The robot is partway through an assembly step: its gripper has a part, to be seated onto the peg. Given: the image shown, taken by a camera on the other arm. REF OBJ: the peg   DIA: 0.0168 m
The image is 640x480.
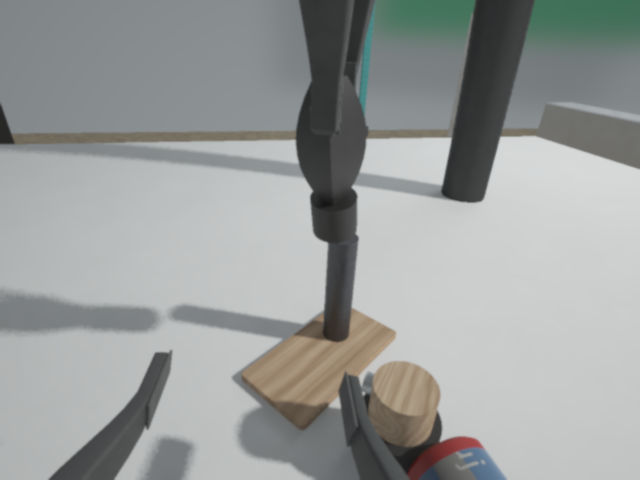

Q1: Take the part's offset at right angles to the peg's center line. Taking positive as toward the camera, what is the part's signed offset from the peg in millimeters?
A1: +10.7 mm
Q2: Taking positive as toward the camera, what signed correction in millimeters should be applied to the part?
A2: -10.7 mm
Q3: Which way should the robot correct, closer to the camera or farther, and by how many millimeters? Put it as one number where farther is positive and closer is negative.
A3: +10.7 mm
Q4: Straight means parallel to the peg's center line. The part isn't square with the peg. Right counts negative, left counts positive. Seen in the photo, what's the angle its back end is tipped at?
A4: 4°
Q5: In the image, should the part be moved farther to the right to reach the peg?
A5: Yes
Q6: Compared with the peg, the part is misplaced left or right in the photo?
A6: Left
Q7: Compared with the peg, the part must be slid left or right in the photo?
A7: Right
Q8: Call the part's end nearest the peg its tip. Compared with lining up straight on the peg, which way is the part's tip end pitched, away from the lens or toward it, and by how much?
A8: Away from the lens, 14°
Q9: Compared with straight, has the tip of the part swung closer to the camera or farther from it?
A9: farther
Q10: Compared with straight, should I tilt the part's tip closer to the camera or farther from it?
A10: Closer to the camera.
